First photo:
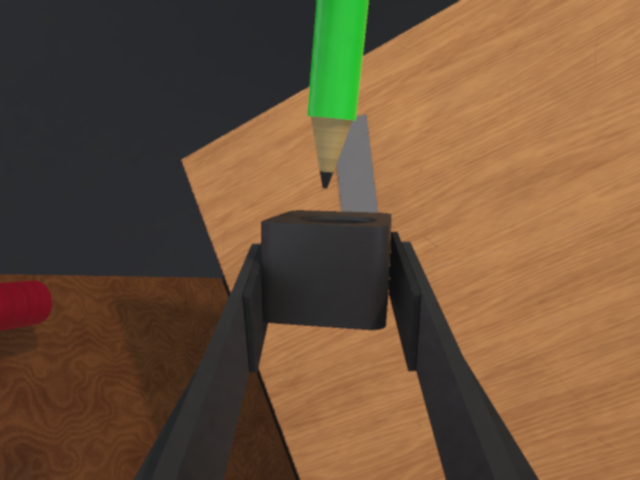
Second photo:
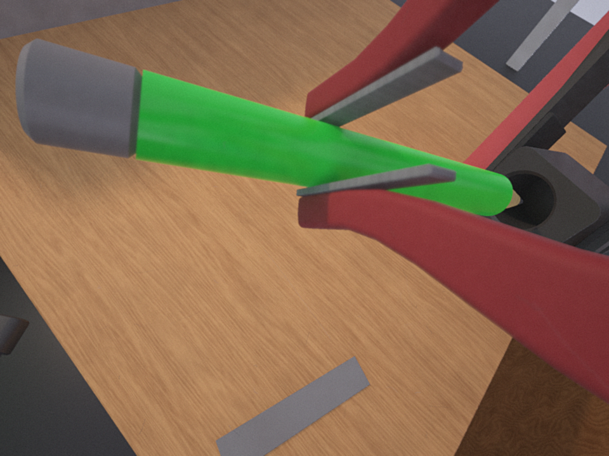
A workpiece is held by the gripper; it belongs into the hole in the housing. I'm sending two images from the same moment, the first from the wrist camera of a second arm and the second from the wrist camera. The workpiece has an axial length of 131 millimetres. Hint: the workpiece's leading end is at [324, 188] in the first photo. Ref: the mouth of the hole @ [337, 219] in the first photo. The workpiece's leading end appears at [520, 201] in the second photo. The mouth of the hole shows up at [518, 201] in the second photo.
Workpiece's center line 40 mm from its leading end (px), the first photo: [338, 40]
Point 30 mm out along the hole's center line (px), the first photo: [339, 115]
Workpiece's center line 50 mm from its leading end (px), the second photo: [425, 180]
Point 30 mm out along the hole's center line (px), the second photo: [471, 202]
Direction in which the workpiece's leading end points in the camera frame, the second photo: [0.86, 0.07, 0.50]
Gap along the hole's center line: 9.1 mm
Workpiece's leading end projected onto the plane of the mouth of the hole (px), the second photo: [533, 201]
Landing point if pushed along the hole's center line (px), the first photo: [324, 219]
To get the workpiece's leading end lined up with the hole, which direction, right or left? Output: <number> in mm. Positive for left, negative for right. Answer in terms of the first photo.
-3.8
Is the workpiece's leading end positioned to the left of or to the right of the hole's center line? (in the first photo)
Left
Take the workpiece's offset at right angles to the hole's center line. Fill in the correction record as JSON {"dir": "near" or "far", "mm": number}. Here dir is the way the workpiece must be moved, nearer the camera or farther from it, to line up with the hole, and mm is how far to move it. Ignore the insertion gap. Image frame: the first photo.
{"dir": "far", "mm": 3.2}
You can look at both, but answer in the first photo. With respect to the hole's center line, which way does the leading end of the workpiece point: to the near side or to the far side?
Far side
